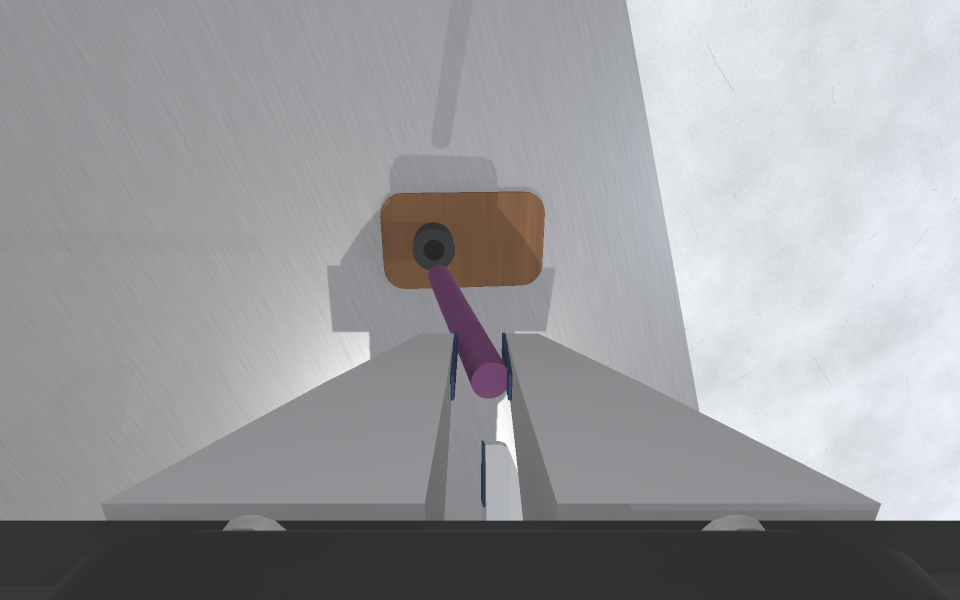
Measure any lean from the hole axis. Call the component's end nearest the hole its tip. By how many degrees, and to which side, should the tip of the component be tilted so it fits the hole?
6° to the right
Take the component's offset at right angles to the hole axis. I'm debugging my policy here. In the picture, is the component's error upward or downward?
Downward
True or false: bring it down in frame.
False
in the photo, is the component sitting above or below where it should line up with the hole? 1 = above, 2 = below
2
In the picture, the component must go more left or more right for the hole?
More left
